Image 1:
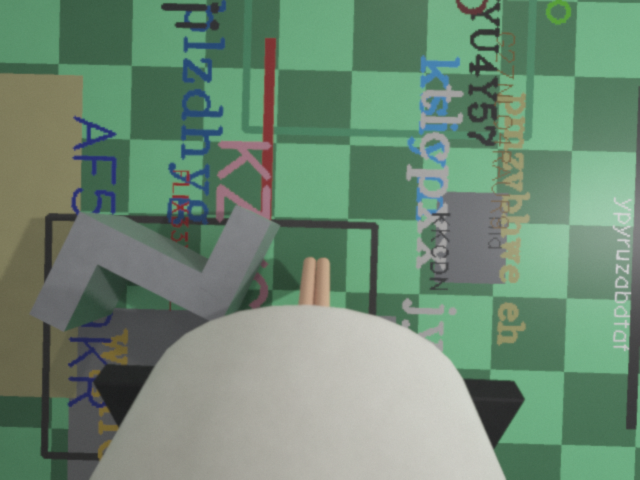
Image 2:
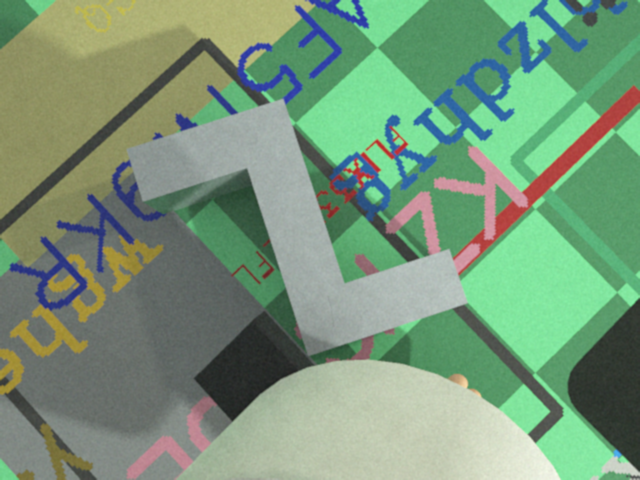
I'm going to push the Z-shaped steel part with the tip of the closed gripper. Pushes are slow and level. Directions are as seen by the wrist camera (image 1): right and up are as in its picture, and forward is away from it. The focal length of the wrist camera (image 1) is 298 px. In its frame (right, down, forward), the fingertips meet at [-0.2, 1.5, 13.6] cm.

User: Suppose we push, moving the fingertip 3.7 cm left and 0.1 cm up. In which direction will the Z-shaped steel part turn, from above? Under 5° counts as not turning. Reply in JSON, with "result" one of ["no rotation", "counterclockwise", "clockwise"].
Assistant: {"result": "no rotation"}

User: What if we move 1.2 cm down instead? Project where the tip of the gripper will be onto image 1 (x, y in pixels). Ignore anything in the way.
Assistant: [316, 299]

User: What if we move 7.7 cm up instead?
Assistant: [316, 105]
